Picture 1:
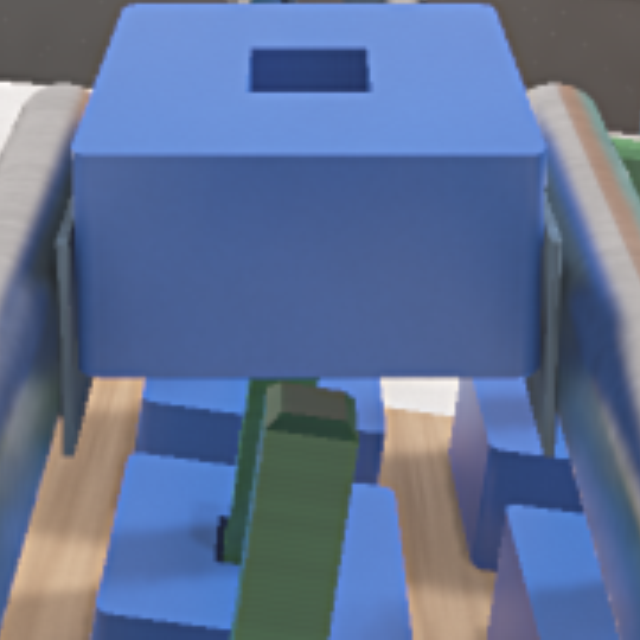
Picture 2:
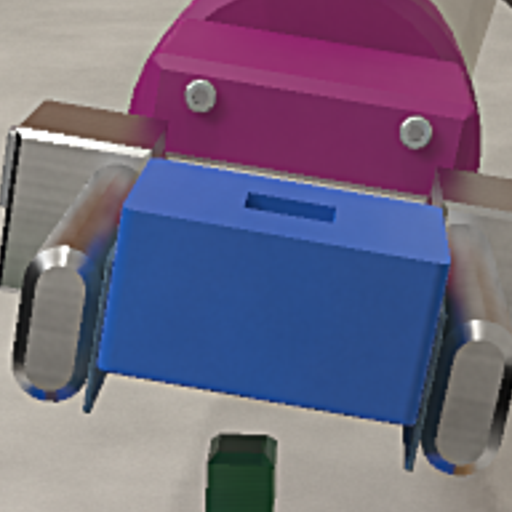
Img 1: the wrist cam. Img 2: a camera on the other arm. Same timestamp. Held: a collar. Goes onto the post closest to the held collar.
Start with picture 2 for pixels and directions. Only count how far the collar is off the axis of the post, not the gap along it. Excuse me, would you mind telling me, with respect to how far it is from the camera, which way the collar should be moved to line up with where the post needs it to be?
Farther from the camera

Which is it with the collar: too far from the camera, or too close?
Too close to the camera, 1.9 mm.

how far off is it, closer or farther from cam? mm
closer, 1.9 mm

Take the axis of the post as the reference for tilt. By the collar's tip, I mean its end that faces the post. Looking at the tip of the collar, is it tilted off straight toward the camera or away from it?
Toward

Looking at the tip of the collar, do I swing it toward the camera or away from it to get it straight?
Away

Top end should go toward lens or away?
toward

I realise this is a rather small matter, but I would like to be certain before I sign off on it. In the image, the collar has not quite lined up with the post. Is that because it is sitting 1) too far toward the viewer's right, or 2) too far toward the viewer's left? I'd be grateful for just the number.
1

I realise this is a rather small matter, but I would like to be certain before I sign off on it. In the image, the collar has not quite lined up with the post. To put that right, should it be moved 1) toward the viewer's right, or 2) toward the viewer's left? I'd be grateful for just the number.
2

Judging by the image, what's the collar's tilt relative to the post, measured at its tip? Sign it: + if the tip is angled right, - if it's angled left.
-9°

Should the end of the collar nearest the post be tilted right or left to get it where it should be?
right

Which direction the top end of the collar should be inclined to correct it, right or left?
It should be inclined to the left.
